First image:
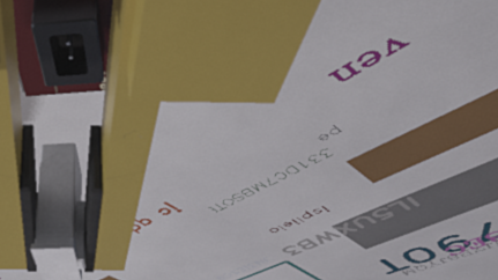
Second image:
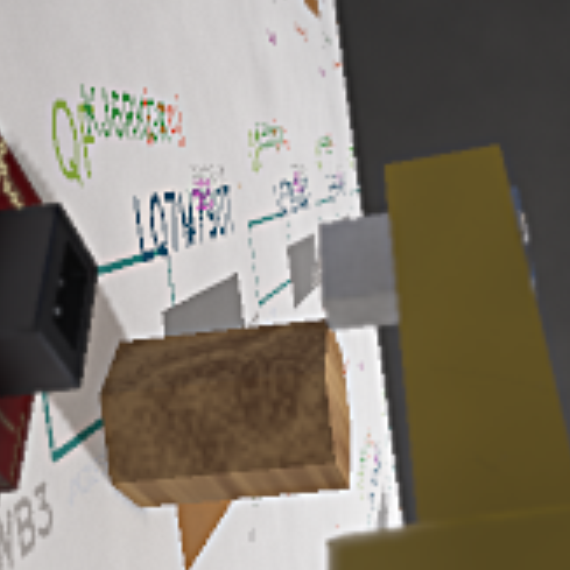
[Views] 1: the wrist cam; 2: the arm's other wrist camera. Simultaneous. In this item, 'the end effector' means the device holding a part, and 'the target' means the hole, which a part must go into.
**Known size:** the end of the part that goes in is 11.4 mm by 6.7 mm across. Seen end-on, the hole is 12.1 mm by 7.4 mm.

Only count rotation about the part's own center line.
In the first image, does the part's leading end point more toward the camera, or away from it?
Away
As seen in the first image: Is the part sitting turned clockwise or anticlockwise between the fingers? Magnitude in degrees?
Anticlockwise, 8°
